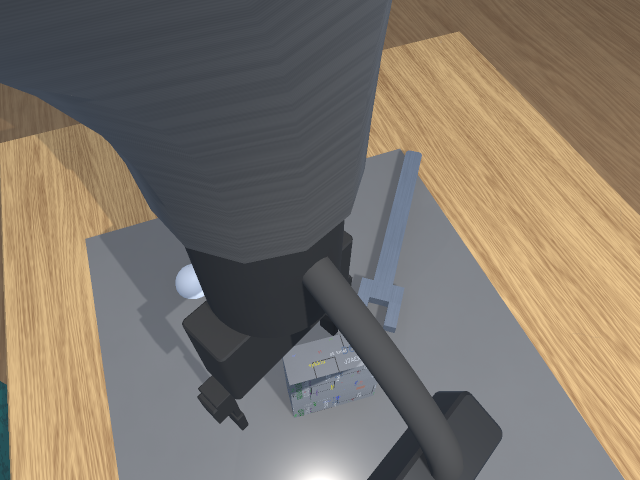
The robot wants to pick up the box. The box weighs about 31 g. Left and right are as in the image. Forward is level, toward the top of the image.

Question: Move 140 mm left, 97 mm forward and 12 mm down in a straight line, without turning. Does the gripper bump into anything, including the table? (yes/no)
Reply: no
